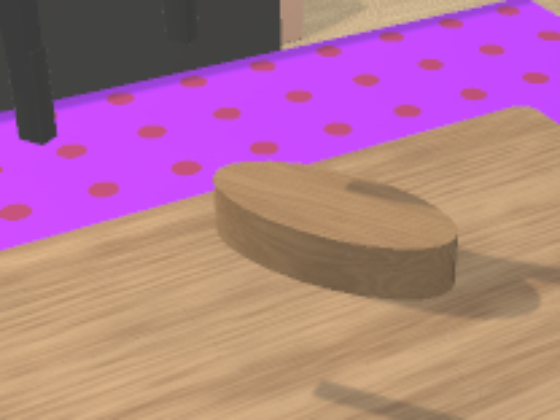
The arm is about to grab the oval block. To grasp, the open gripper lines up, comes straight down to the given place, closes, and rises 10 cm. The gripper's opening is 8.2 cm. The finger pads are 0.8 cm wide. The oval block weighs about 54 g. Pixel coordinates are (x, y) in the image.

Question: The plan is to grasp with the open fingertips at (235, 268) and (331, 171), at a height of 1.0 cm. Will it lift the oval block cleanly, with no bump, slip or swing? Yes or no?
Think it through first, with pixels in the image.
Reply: Way in: clear.
The fingers overlap it by 1.3 cm from their tips.
Width at the pads: 4.4 cm
Once gripped, the pads press on it about 10° from head-on.
Weight: about 54 g
Center of mass: (332, 227), 2.1 cm horizontally from the middle of where it's gripped
The pads can hold that.
Answer: Yes
